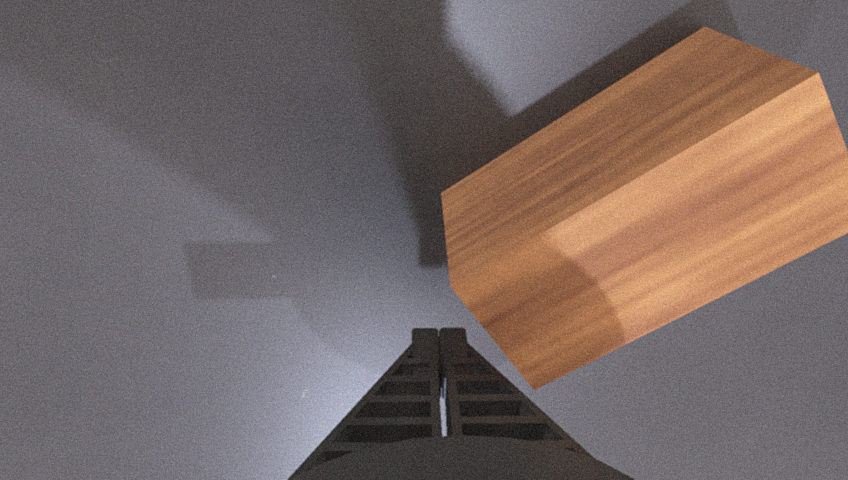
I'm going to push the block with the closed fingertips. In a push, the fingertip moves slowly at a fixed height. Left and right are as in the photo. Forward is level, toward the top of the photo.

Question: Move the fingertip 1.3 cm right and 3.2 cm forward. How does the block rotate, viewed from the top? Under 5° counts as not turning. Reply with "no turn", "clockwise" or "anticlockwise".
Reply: clockwise
